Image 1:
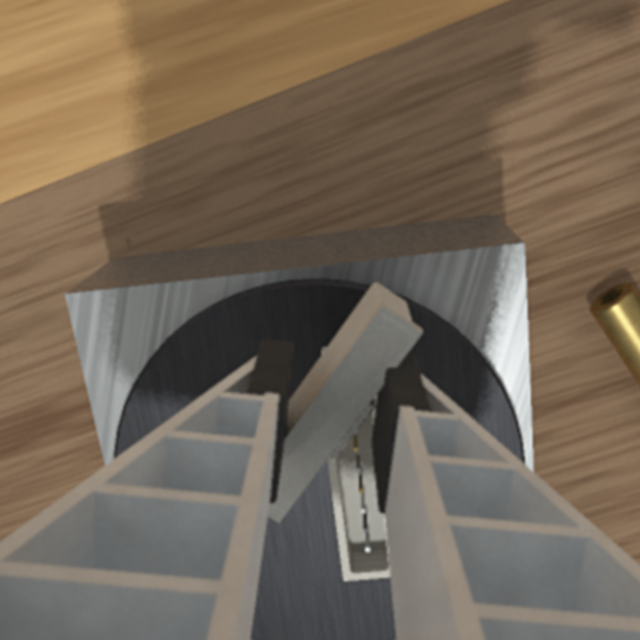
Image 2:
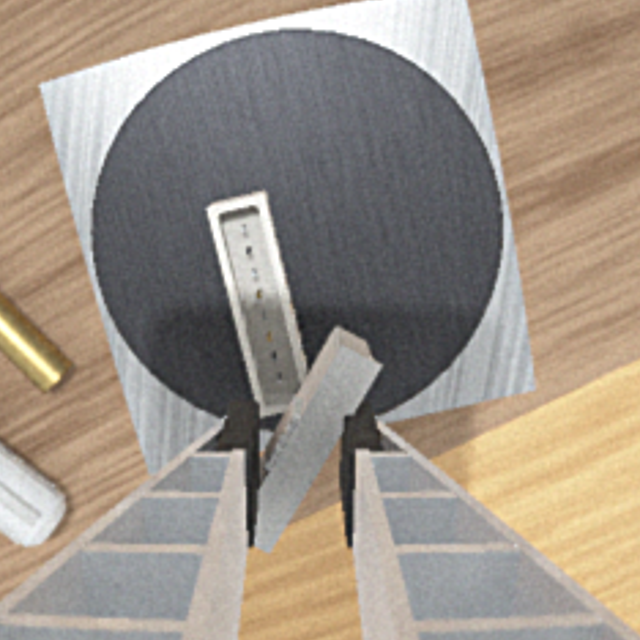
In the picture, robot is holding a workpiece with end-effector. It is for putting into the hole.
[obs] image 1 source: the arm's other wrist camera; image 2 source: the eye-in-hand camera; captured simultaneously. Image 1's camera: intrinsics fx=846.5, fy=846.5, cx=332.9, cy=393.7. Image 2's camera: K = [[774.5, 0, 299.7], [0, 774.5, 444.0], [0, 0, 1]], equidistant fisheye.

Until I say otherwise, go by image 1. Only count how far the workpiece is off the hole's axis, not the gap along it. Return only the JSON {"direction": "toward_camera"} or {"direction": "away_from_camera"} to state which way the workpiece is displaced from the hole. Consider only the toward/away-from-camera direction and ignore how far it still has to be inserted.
{"direction": "toward_camera"}
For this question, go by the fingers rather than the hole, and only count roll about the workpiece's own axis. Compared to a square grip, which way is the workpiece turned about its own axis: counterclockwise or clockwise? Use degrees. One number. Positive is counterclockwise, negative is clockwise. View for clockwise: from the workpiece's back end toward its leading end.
-29
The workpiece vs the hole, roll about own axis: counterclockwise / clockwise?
Clockwise
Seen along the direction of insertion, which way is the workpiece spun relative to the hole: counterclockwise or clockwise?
It's spun clockwise.
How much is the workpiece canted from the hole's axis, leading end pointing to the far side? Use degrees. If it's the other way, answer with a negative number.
0
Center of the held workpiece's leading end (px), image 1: [328, 377]
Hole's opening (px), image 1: [359, 484]
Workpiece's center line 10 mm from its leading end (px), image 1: [328, 398]
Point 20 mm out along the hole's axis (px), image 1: [359, 541]
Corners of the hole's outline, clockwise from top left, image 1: [326, 390], [369, 386], [389, 570], [350, 574]
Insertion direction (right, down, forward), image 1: [0.03, -0.35, 0.93]
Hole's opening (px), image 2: [261, 308]
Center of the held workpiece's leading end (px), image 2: [303, 418]
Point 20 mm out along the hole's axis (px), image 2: [259, 332]
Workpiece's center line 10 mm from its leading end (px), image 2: [303, 436]
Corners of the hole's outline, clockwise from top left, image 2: [216, 213], [257, 203], [304, 399], [265, 408]
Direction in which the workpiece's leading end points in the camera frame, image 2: [0.00, -0.36, 0.93]
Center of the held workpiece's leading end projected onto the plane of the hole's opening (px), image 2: [303, 415]
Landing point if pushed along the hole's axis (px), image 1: [329, 374]
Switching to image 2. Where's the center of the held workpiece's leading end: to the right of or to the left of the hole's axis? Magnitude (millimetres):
Right, 7.6 mm
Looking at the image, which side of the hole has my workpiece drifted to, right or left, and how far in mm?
Right, 7.6 mm
